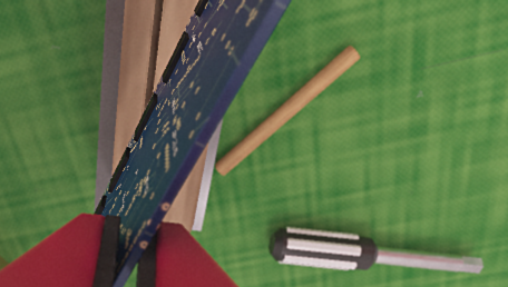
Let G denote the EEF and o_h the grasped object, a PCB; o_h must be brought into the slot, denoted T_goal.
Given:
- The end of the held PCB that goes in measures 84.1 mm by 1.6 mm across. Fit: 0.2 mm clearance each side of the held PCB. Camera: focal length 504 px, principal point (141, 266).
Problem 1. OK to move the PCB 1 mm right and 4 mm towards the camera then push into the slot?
No. Twist the PCB 20° counterclockwise, as seen from its back end. Then make that move, and push it straight in.
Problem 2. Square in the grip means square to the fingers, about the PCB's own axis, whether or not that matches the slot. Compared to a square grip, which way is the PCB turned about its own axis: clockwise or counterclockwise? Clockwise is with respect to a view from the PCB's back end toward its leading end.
clockwise
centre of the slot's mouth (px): (149, 92)
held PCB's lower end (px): (140, 124)
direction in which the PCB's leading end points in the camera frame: [0.03, -0.56, 0.83]
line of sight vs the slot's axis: 15°
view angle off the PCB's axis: 18°
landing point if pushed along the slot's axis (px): (142, 106)
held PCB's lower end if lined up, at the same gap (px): (148, 110)
